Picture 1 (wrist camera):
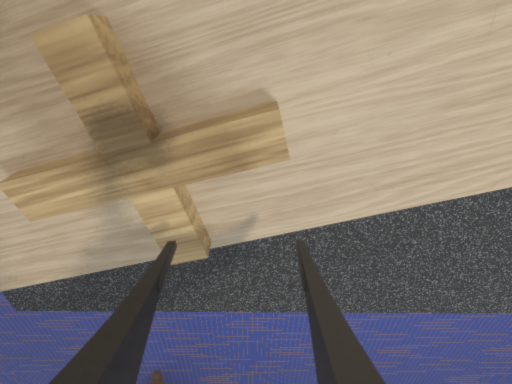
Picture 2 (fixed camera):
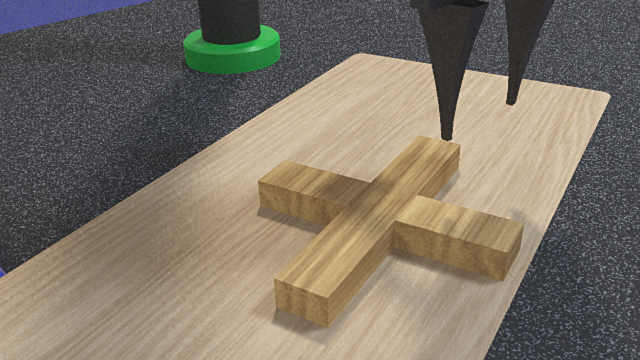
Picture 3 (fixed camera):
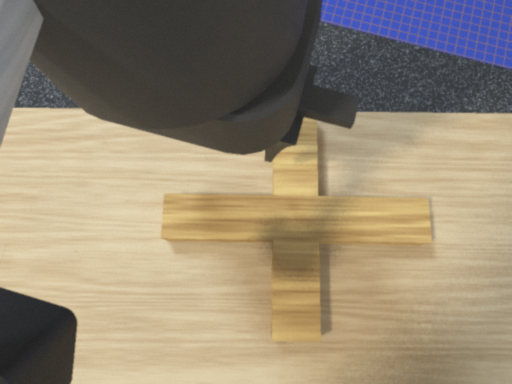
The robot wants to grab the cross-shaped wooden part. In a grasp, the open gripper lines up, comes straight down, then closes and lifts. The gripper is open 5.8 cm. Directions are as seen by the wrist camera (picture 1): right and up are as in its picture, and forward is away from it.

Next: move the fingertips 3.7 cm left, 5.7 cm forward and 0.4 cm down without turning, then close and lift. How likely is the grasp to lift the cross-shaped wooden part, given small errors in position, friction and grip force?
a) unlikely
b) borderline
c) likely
c
